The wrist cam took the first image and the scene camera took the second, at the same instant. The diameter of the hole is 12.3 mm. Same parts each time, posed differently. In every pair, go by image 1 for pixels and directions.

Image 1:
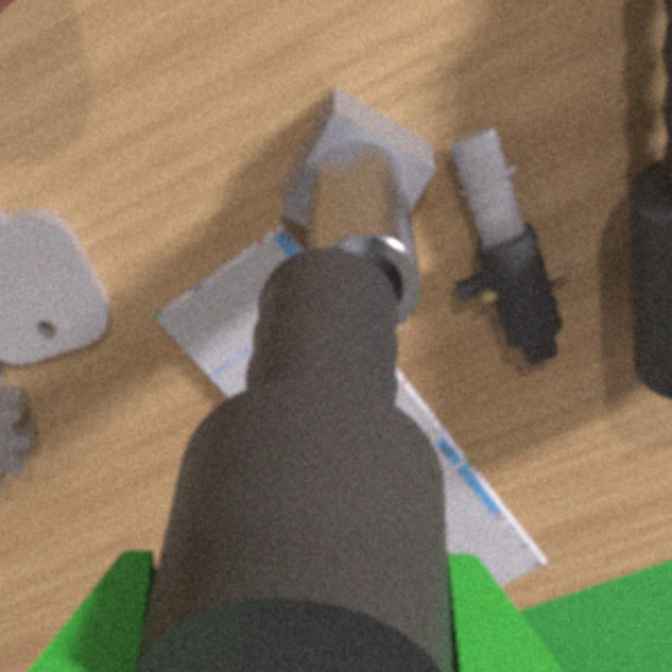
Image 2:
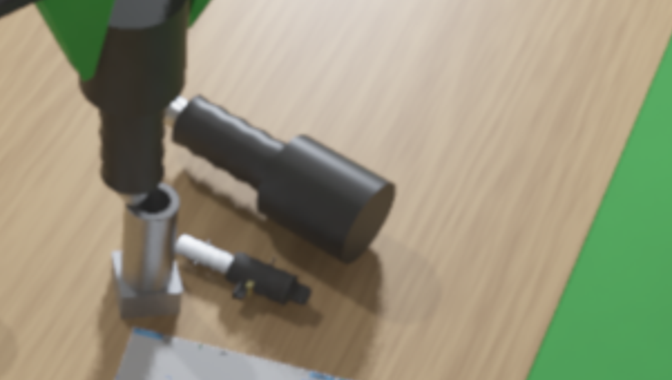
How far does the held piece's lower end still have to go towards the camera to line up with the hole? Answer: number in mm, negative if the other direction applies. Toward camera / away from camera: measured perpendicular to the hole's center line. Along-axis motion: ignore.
-4.0
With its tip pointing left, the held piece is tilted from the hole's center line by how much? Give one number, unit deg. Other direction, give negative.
-4
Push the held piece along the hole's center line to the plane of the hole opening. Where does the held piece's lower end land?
[331, 267]

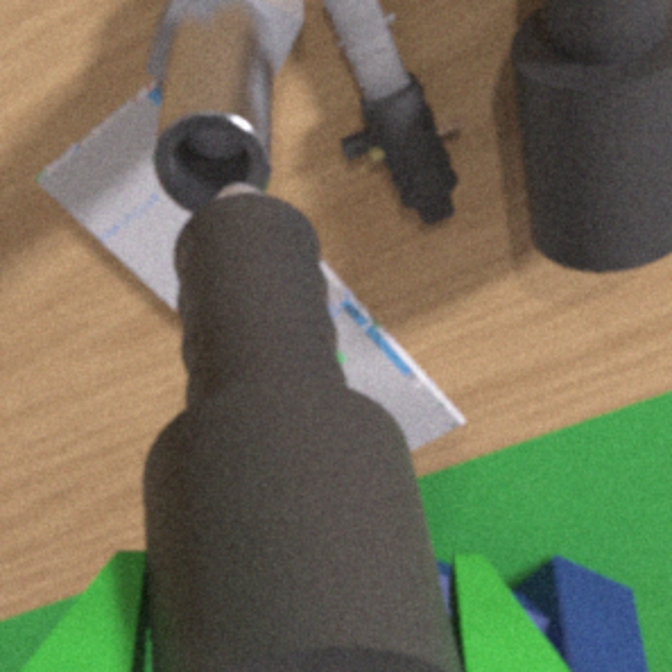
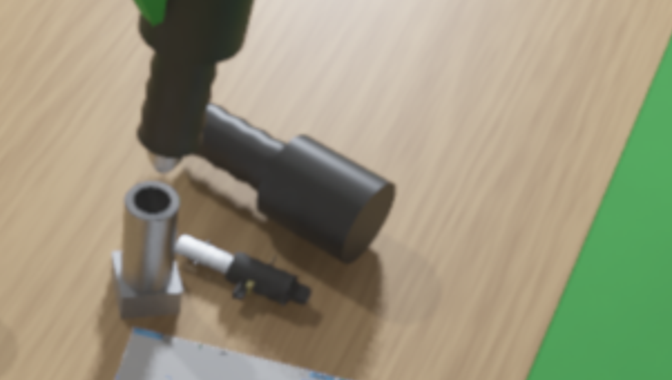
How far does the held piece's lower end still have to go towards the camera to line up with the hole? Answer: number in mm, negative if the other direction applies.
-2.2
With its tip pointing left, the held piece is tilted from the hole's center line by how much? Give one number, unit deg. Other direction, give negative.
7
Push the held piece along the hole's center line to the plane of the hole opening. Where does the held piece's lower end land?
[242, 159]

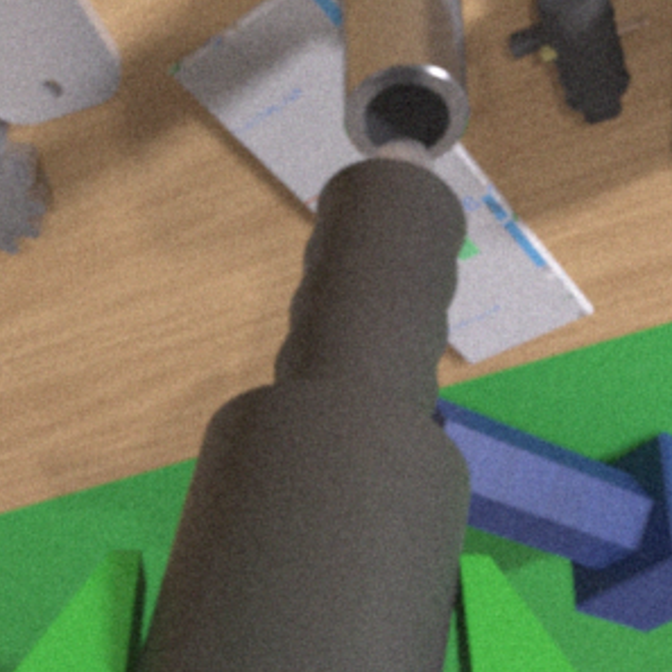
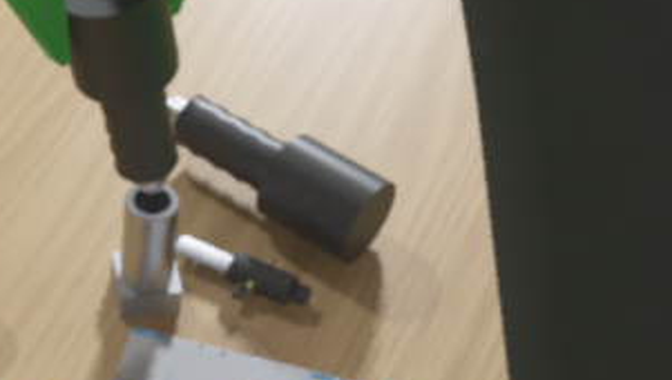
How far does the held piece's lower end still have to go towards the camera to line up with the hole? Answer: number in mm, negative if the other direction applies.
0.0
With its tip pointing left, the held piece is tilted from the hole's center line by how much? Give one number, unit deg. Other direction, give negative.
-10
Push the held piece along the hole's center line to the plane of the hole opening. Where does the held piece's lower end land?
[403, 120]
